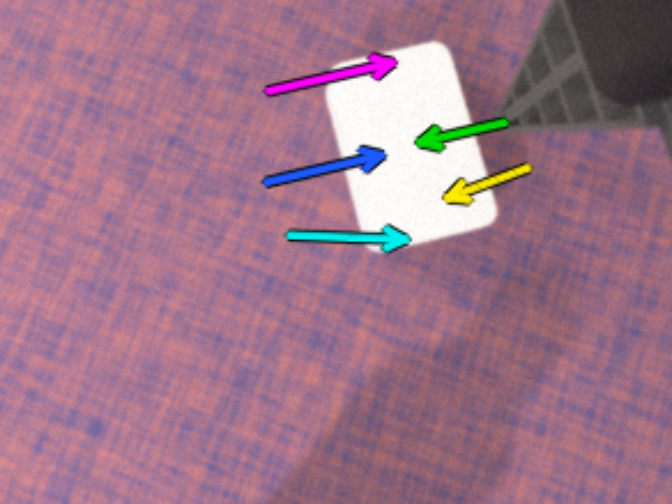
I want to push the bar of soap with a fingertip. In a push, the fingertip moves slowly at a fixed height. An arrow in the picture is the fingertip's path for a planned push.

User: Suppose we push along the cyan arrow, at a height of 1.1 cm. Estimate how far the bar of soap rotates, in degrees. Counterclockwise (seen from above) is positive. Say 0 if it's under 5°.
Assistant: 19
